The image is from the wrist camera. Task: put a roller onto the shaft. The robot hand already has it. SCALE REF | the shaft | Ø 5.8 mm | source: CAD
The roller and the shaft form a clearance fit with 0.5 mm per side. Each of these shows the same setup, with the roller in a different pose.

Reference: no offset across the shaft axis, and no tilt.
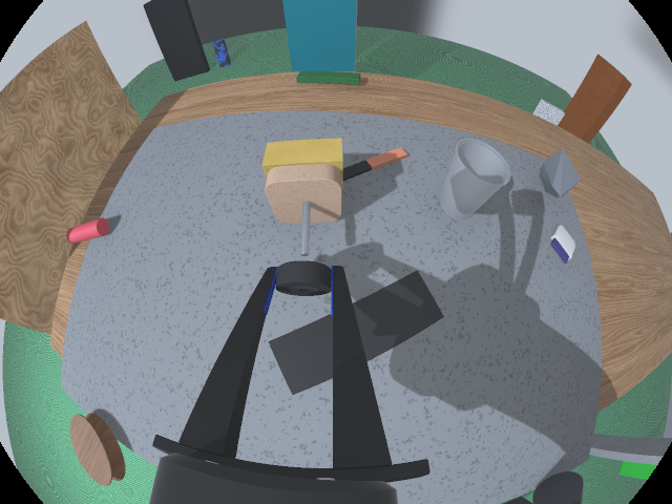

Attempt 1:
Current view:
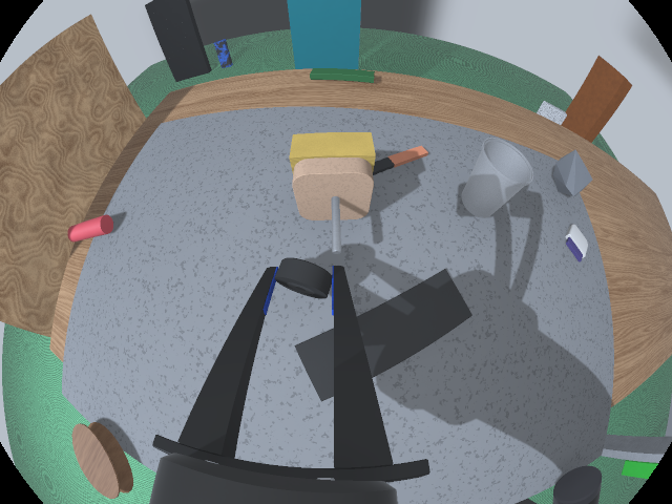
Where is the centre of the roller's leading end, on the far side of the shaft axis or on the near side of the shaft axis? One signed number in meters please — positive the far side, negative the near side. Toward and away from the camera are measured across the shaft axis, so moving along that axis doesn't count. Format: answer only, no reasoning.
0.009

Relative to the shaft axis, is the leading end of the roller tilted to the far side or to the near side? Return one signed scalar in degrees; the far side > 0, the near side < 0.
-1.2
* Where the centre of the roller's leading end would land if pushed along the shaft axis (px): (307, 258)
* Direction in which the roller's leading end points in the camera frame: [0.29, -0.88, 0.38]

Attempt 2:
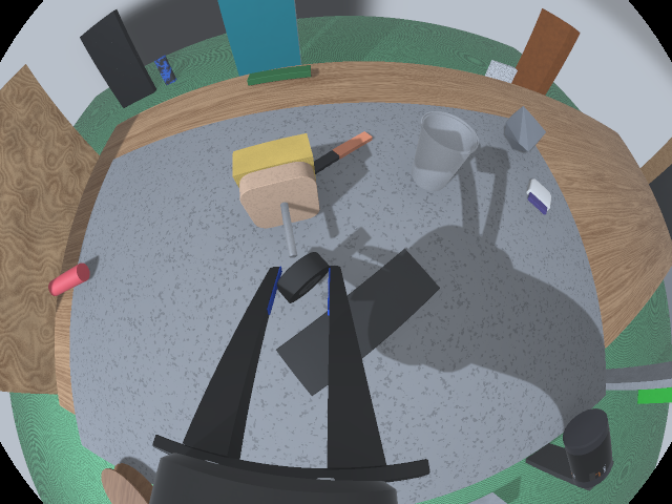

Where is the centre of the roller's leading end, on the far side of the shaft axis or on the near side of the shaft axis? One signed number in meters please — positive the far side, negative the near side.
0.002

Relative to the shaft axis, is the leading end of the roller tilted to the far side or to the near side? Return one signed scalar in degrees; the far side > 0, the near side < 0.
-2.4
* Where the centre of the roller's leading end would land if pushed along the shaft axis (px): (294, 257)
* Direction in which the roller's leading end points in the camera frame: [-0.68, -0.71, 0.18]

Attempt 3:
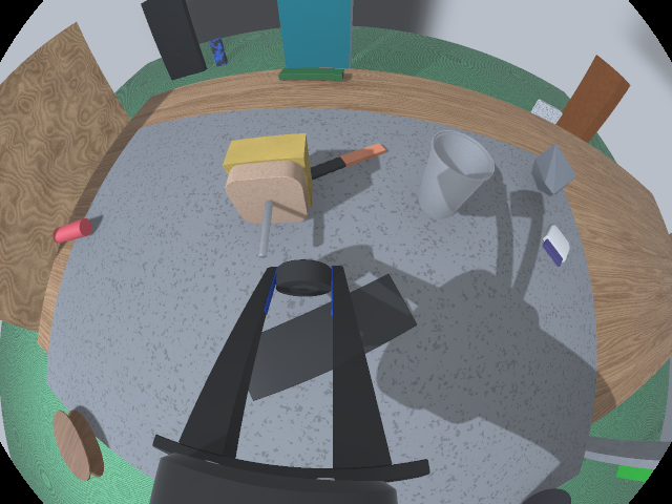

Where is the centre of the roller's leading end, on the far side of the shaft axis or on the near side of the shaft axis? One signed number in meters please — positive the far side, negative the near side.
0.004

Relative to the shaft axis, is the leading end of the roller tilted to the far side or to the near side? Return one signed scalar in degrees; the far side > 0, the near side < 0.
2.1
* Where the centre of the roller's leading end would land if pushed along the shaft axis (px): (304, 262)
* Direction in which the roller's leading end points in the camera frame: [-0.04, -0.90, 0.42]

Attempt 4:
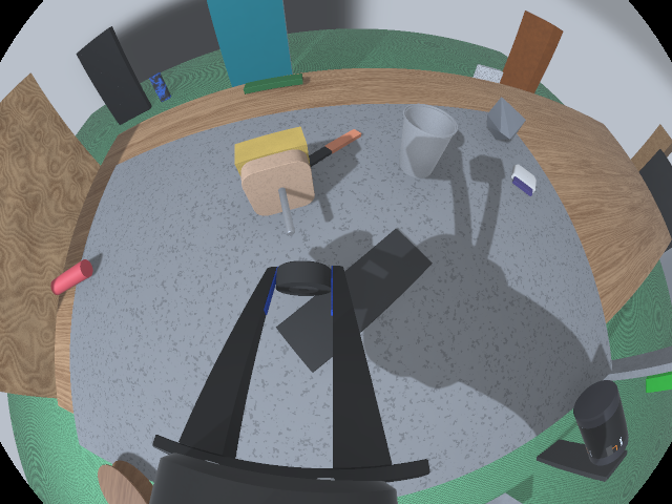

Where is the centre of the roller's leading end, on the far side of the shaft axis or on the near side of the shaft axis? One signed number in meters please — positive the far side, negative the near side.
-0.002

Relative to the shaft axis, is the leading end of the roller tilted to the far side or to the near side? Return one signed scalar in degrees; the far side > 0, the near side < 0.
-2.0
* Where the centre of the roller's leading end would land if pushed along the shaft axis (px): (294, 231)
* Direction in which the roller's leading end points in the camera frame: [-0.02, -0.92, 0.39]
